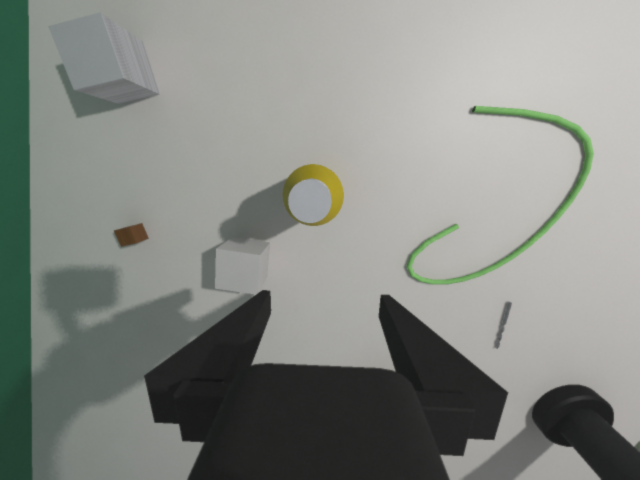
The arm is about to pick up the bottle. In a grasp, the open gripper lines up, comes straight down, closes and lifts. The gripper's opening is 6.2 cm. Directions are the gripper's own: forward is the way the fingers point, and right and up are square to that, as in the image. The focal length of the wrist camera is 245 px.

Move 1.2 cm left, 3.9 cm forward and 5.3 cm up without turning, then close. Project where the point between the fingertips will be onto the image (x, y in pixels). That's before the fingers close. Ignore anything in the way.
(310, 200)

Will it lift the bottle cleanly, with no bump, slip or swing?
Yes.

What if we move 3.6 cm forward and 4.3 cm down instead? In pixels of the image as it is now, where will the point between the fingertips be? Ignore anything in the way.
(324, 328)

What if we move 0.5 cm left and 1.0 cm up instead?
(317, 287)

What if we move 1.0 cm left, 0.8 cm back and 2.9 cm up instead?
(306, 259)

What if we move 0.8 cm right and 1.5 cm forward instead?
(338, 291)
